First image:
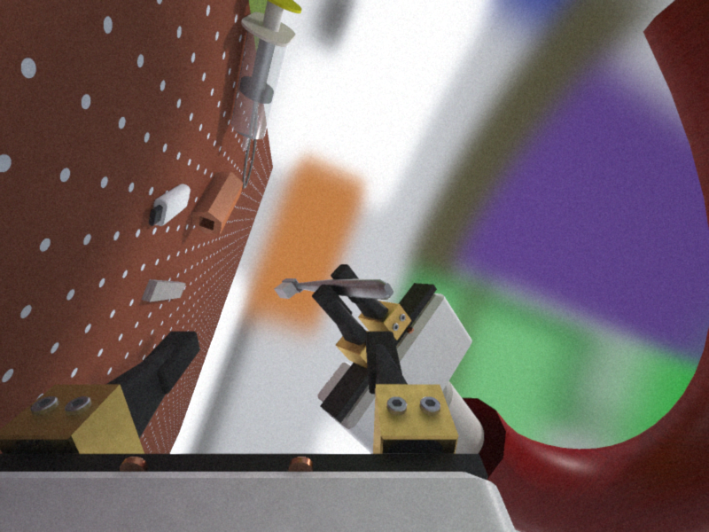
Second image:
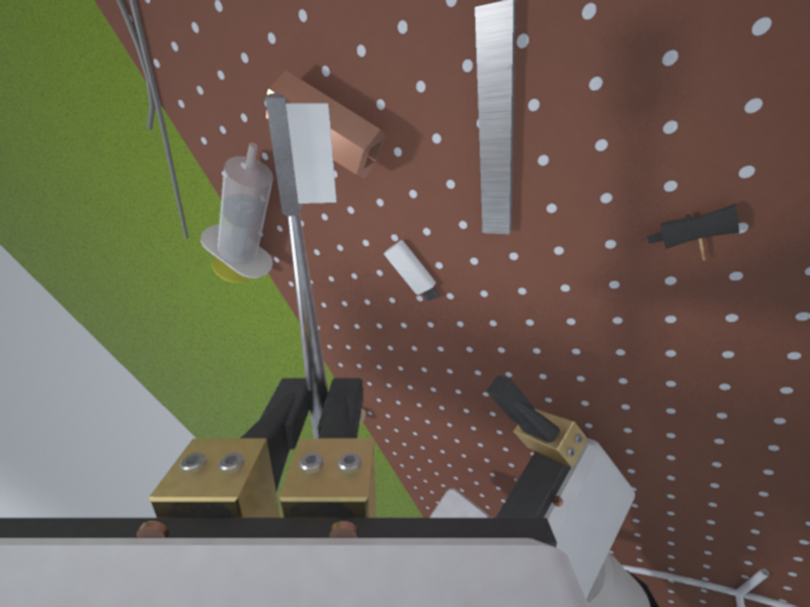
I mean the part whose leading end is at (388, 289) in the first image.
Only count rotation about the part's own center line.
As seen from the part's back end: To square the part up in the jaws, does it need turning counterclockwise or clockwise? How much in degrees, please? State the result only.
9° clockwise
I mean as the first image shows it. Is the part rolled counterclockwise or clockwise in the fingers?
Clockwise
